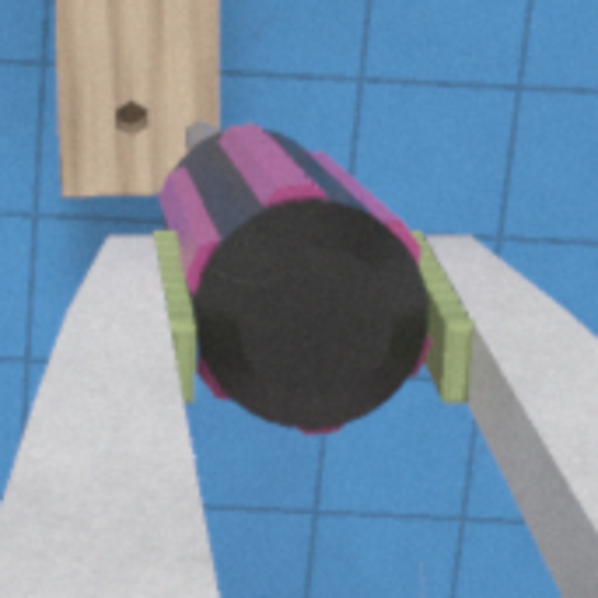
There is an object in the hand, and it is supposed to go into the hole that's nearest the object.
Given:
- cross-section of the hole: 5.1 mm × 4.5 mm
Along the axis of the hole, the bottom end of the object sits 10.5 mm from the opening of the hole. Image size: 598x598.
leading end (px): [199, 136]
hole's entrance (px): [131, 118]
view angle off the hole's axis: 15°
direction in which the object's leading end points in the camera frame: [0.02, -0.16, 0.99]
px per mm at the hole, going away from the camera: 7.0
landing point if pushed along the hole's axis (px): [194, 116]
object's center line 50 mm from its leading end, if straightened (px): [232, 255]

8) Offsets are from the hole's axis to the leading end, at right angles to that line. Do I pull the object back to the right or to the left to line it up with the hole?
left

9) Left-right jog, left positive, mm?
8 mm

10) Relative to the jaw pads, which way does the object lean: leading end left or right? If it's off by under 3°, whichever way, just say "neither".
neither

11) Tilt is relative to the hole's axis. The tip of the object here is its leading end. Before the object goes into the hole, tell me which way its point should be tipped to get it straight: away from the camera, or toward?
Toward

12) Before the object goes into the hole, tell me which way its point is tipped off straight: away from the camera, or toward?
Away
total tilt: 10°
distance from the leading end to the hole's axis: 9 mm
